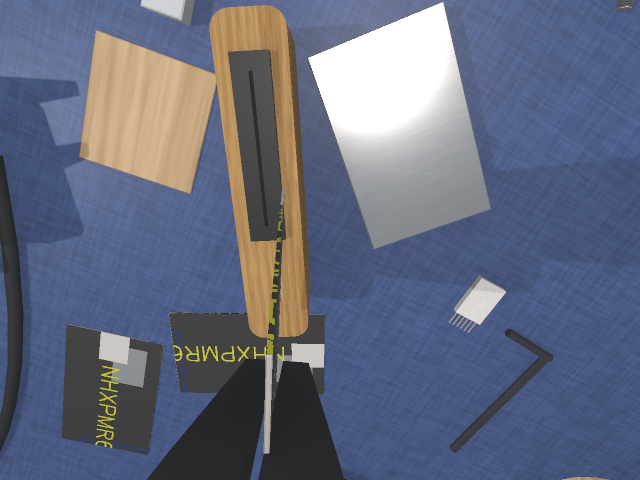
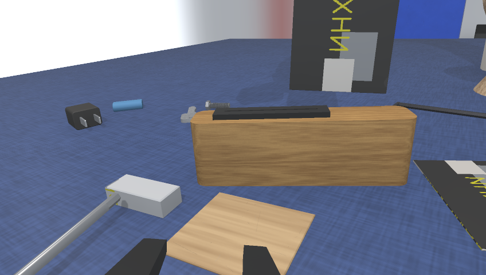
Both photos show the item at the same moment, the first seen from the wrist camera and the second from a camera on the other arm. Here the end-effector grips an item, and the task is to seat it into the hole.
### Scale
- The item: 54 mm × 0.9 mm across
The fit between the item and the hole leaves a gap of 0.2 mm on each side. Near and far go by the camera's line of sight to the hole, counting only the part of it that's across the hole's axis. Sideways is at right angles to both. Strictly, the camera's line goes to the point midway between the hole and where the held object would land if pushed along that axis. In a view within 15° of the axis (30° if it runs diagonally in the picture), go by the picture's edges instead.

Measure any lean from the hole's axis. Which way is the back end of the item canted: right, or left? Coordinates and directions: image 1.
It's canted right.
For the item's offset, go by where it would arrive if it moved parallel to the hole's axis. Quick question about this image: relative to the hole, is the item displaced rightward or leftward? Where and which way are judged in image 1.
It's displaced rightward.
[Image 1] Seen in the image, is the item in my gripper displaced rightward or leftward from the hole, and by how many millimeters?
Rightward, 25 mm
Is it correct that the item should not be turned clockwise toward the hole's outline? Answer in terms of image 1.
Yes
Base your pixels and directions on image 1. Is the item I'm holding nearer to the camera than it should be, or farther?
It's farther than it should be.
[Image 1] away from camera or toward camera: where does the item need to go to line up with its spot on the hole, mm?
toward camera, 30 mm
